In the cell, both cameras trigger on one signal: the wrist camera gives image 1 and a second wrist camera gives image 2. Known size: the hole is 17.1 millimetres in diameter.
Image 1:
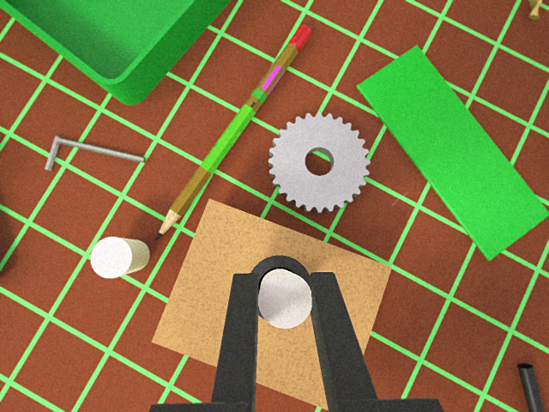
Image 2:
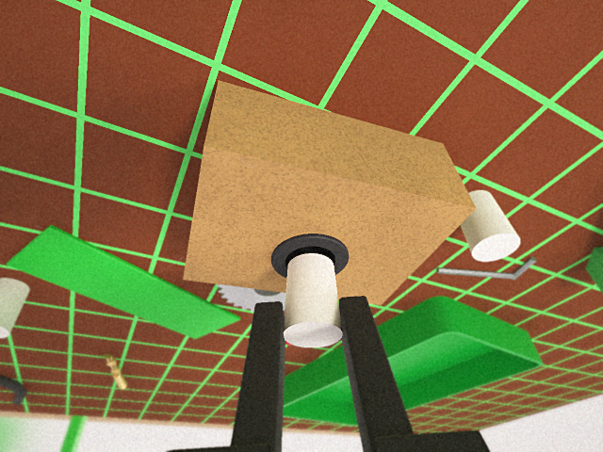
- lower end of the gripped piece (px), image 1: x=279, y=289
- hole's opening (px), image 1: x=279, y=289
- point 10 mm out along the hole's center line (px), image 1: x=280, y=292
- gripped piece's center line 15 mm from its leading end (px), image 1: x=283, y=295
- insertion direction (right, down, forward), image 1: [-0.02, 0.11, 0.99]
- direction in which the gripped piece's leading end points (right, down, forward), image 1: [-0.06, 0.11, 0.99]
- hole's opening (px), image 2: x=310, y=261
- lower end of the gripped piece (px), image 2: x=310, y=267
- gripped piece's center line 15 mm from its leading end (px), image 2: x=311, y=307
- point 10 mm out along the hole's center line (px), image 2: x=312, y=287
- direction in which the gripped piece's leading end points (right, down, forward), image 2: [-0.01, -0.75, 0.66]
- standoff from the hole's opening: 2 mm
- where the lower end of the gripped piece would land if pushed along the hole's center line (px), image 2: x=310, y=262
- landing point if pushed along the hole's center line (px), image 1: x=279, y=288
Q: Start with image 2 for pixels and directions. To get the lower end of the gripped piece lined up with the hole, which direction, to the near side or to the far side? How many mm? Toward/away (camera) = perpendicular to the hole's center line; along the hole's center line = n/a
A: 0 mm
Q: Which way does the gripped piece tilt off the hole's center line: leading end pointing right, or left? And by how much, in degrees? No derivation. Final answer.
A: 2° right
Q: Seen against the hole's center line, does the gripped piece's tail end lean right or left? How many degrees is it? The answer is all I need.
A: 2° left
